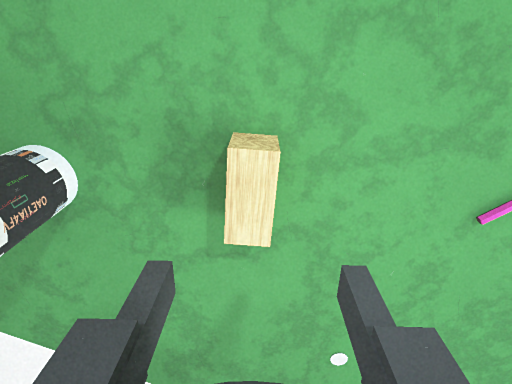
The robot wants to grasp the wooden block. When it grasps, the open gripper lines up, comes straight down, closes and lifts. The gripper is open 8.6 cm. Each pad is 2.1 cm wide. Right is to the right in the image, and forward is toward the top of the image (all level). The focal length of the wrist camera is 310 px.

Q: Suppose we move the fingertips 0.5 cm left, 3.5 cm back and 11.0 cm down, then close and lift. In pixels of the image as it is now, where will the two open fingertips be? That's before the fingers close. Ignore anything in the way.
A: (204, 227) and (300, 230)

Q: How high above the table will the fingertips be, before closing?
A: 2.4 cm

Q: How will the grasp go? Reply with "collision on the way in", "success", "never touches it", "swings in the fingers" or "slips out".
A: success
